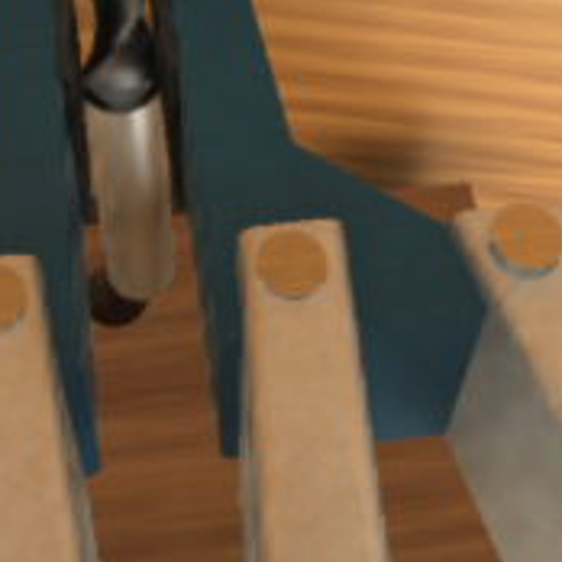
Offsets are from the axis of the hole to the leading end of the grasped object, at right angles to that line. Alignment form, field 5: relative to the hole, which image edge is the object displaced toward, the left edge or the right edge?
Right edge
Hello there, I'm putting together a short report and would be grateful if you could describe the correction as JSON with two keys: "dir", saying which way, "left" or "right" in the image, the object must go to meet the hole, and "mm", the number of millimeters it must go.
{"dir": "left", "mm": 3.3}
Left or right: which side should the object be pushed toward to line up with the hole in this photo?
left
